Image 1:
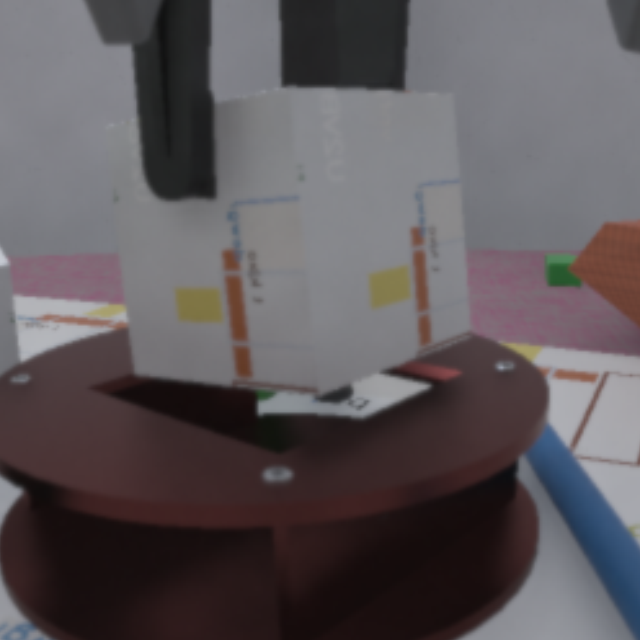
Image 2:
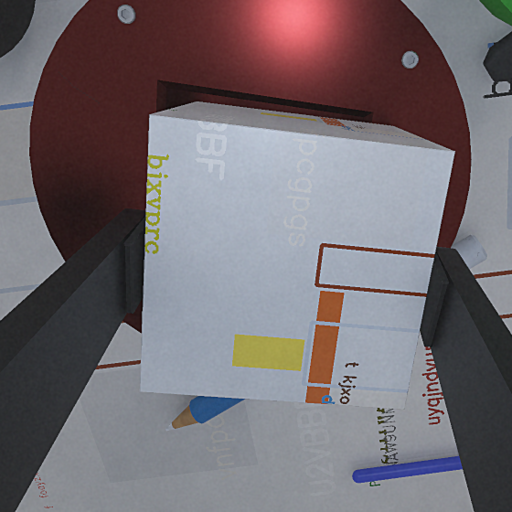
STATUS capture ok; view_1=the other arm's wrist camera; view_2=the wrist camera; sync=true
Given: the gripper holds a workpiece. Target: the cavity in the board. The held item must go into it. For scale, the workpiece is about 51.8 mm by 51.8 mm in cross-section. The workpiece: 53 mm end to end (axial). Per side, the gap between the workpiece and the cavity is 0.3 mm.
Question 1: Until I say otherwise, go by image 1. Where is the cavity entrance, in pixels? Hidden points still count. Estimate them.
(274,380)
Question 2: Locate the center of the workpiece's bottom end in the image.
(304,355)
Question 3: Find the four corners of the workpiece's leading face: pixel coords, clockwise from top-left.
(135,375), (294,327), (471,337), (318,396)
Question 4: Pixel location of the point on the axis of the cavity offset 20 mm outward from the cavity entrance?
(270,285)
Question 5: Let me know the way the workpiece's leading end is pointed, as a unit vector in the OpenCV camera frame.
[0.09, 0.97, 0.22]
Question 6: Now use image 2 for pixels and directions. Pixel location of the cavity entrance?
(256,198)
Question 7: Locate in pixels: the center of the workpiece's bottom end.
(286,209)
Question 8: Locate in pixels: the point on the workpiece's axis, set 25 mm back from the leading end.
(287,234)
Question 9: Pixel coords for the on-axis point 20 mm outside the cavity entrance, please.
(250,224)
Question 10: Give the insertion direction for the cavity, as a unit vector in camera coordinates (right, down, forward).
[-0.04, -0.39, 0.92]
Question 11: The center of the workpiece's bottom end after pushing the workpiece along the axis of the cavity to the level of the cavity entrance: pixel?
(286,205)
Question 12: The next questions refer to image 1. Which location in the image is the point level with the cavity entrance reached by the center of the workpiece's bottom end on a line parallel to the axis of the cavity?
(304,370)
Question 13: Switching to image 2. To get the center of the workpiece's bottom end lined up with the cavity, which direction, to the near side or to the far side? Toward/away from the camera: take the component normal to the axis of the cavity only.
Near side
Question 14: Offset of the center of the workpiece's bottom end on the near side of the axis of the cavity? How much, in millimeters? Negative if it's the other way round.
-0.8
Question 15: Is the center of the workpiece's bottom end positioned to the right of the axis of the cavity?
Yes
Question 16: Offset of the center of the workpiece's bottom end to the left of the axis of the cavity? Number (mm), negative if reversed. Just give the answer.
-8.7
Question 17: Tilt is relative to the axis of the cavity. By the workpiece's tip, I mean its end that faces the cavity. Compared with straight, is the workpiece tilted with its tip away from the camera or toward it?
It's tilted with its tip away from the camera.
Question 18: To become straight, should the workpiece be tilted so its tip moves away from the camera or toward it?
It should be tilted so its tip moves toward the camera.
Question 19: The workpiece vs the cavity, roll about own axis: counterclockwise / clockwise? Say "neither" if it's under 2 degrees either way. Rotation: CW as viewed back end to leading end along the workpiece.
neither
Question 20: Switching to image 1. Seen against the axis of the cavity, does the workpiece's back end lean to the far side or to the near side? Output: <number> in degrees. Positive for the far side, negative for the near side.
+5
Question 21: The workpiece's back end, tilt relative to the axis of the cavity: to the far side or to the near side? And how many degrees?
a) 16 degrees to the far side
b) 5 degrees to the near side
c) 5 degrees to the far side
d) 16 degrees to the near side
c
